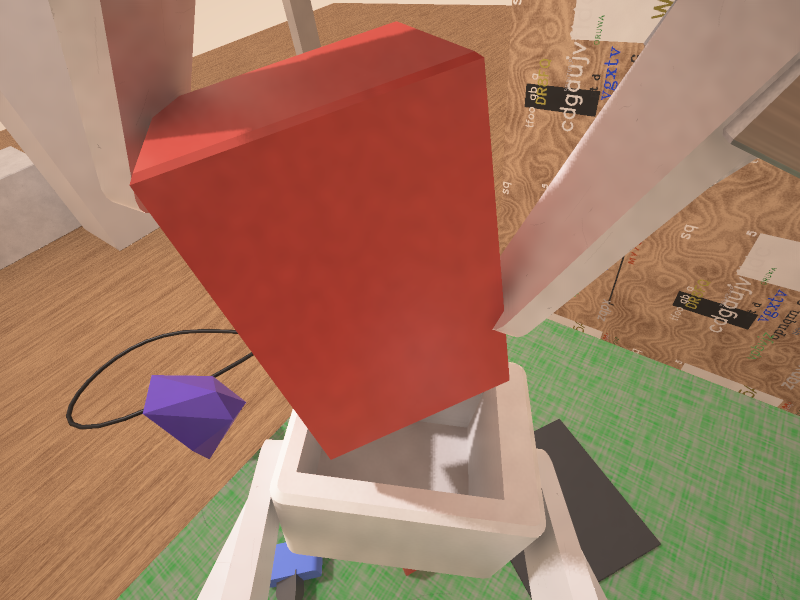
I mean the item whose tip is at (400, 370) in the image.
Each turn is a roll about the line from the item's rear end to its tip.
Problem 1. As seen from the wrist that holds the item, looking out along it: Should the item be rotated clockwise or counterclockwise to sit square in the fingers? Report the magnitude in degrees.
clockwise, 24.3°
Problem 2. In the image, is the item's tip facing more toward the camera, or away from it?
away
